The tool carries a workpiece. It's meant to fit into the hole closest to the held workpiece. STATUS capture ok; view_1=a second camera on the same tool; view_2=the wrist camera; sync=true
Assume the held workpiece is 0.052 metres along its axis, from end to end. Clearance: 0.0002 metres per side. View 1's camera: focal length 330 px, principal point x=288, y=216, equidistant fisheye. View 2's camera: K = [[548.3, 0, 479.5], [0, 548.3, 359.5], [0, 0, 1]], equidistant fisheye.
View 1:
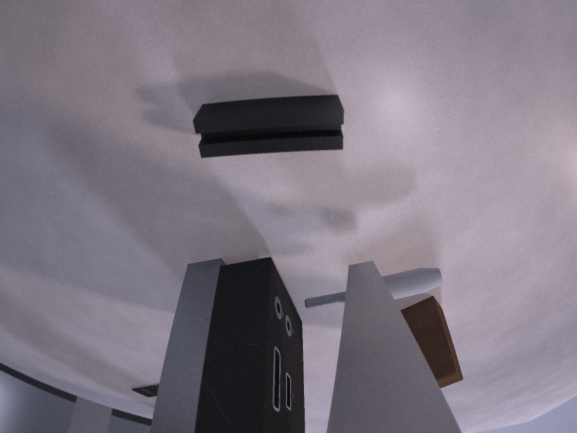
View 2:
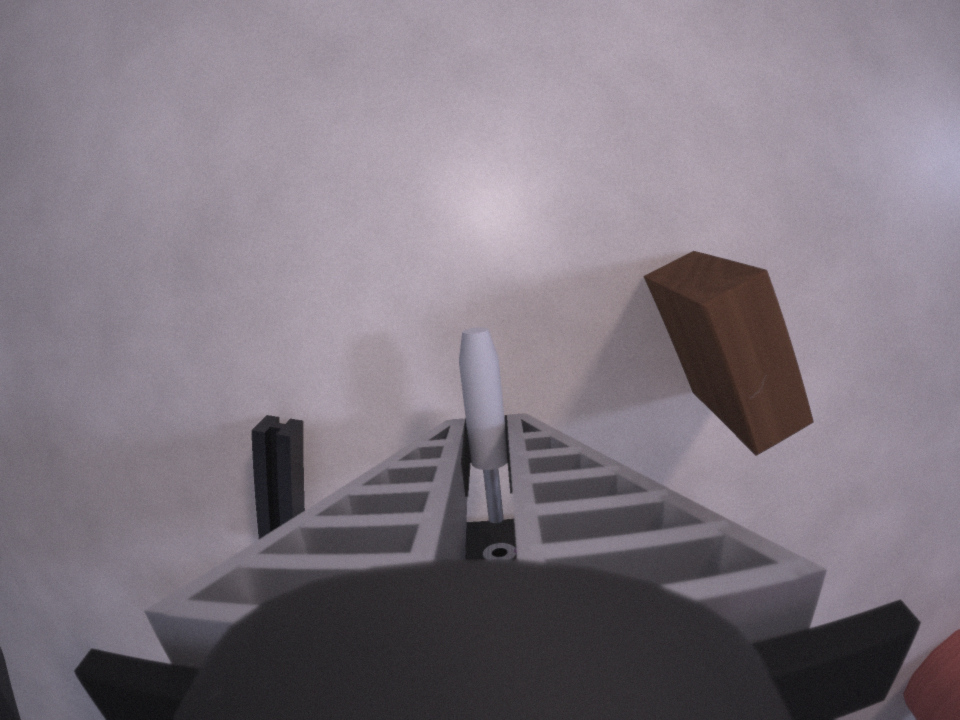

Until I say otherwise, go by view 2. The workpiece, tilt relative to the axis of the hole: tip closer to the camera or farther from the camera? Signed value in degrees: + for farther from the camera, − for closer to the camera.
0
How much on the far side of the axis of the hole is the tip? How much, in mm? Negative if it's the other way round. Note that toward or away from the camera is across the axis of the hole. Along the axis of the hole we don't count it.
-0.2
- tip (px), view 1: x=305, y=303
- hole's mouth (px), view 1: x=278, y=307
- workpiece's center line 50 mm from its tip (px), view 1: x=435, y=277
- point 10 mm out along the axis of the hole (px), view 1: x=303, y=303
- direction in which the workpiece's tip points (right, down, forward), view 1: [-0.96, 0.21, 0.18]
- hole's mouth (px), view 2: x=499, y=552
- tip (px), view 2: x=496, y=520
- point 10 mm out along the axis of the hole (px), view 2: x=496, y=522
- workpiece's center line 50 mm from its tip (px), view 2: x=476, y=337
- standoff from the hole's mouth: 10.7 mm
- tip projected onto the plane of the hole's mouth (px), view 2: x=499, y=553
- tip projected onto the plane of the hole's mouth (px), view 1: x=278, y=308
